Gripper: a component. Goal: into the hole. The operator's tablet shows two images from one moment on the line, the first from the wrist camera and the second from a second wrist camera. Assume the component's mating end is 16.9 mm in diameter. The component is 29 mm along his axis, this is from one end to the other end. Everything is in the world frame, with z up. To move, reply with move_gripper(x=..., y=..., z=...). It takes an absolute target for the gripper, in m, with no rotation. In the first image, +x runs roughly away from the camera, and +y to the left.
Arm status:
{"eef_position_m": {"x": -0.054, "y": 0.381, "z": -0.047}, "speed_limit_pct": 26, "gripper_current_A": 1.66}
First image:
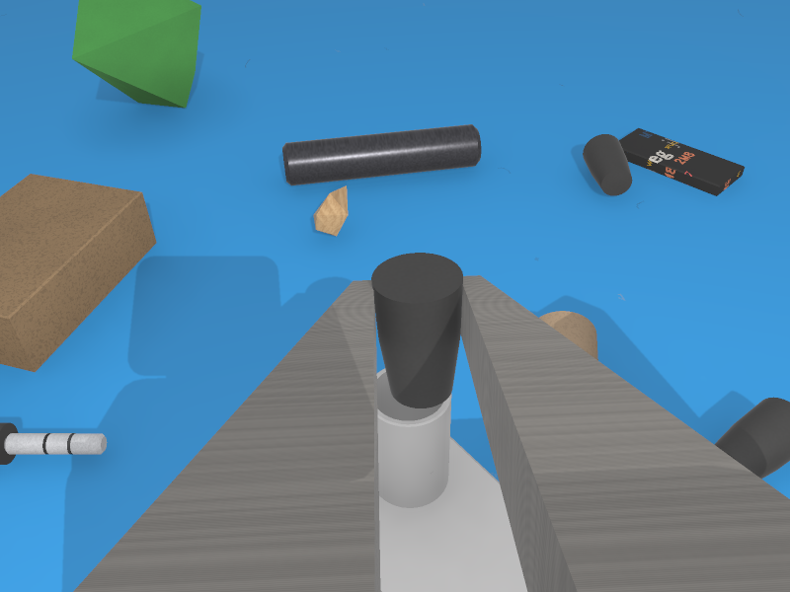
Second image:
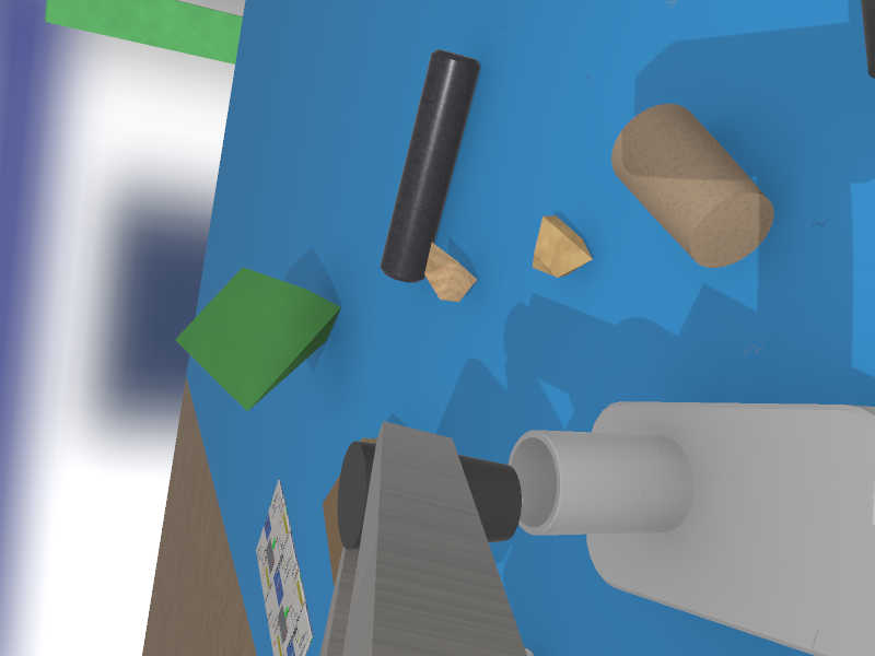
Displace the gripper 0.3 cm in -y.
move_gripper(x=-0.054, y=0.378, z=-0.047)
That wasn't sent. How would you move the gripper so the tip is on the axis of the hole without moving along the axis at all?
move_gripper(x=-0.046, y=0.385, z=-0.047)
